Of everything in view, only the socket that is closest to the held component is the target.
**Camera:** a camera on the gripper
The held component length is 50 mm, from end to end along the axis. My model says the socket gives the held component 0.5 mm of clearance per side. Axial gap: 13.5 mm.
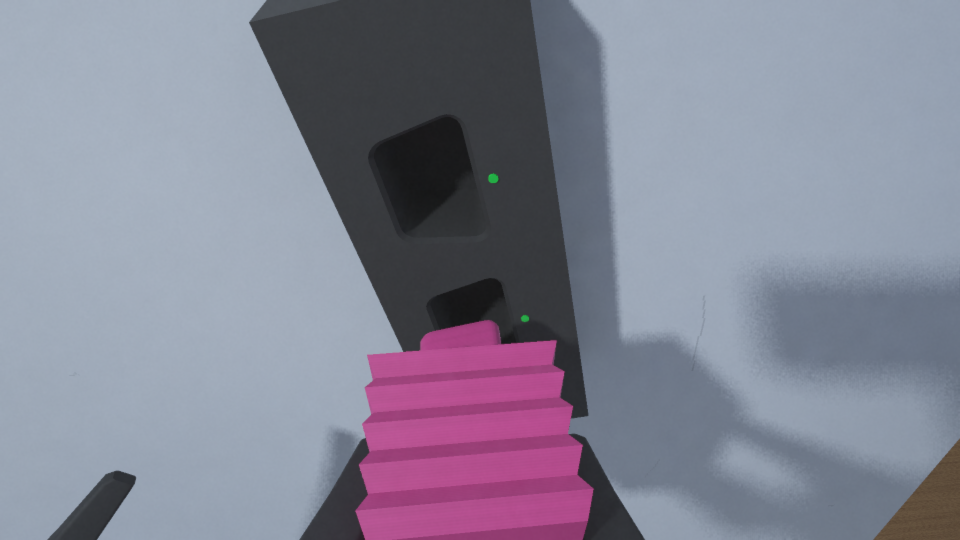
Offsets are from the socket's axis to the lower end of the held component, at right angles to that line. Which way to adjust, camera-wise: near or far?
Far.
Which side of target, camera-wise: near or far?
Near.
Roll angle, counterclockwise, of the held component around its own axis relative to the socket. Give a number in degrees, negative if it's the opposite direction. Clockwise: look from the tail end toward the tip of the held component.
-11
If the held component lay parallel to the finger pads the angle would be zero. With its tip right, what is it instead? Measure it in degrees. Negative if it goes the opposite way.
-5
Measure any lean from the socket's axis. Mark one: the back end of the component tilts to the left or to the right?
right
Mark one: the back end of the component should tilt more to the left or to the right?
left
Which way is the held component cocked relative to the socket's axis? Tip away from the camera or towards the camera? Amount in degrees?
Towards, 1 degree
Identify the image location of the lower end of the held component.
(460, 360)
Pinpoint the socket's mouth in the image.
(474, 326)
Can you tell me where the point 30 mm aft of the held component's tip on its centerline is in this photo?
(470, 483)
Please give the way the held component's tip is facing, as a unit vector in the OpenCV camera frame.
[-0.09, -0.67, 0.73]
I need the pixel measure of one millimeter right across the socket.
3.9
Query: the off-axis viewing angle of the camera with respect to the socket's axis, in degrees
48 degrees
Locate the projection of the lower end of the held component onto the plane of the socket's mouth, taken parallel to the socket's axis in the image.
(460, 318)
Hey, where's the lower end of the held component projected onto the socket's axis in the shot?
(476, 368)
